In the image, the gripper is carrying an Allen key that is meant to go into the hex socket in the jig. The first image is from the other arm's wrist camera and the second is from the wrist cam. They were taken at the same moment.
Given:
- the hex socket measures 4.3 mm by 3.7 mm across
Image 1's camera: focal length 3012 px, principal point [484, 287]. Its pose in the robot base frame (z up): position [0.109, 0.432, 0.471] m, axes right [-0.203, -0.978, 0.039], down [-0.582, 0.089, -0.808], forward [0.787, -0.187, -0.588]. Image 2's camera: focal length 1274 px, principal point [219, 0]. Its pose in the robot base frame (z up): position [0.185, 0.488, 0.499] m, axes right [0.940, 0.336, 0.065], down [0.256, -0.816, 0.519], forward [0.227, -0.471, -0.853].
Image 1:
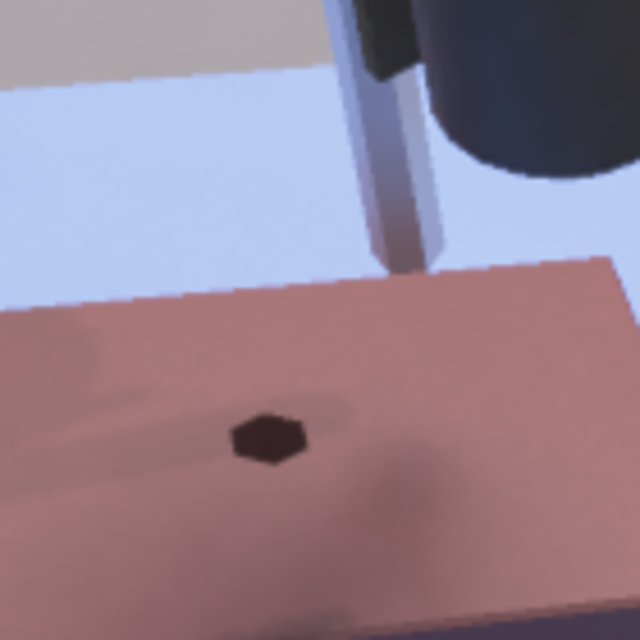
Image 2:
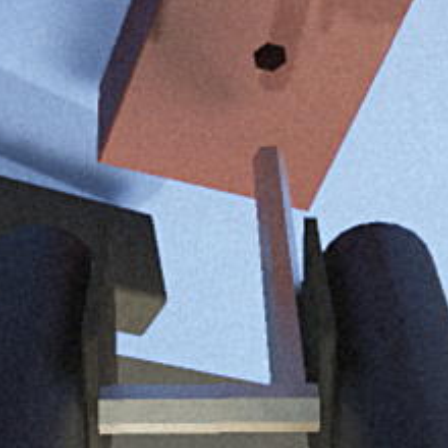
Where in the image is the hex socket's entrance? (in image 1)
[269, 438]

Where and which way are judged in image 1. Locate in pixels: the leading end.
[409, 253]

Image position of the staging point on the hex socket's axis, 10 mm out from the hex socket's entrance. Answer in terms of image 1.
[268, 276]

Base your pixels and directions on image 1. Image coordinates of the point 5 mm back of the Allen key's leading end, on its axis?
[396, 179]

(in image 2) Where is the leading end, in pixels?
[268, 157]

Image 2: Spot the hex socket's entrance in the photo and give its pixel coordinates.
[270, 57]

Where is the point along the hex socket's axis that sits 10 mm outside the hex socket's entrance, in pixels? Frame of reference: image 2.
[279, 107]

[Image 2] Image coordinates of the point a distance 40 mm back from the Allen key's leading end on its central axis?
[291, 373]

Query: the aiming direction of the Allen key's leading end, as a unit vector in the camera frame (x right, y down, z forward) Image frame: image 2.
[-0.01, -0.33, 0.94]

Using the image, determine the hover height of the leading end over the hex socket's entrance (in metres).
0.0095 m

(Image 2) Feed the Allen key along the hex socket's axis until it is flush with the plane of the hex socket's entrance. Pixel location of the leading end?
[260, 108]

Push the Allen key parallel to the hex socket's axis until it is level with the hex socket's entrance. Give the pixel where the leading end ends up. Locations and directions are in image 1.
[405, 406]

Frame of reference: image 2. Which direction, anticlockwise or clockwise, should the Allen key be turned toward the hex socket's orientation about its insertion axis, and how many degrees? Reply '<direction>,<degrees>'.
clockwise,19

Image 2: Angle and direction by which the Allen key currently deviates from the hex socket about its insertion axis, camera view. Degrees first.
19° counterclockwise

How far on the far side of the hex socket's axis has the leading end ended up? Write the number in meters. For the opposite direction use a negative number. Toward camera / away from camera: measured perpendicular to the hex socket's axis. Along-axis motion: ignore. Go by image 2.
0.0071

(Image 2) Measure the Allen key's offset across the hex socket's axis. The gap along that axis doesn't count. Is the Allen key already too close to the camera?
No

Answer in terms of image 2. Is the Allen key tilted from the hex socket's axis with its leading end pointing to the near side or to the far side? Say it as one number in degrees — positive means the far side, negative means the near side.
12

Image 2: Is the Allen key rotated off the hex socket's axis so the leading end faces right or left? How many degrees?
Right, 1°

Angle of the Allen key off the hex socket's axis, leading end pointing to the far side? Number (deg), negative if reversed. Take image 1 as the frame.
9

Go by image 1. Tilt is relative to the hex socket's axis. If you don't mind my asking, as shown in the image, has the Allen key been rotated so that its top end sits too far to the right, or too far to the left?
Its top end sits 9° too far to the left.

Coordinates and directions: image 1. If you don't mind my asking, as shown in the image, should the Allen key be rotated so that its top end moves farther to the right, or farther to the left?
Its top end should move 9° farther to the right.
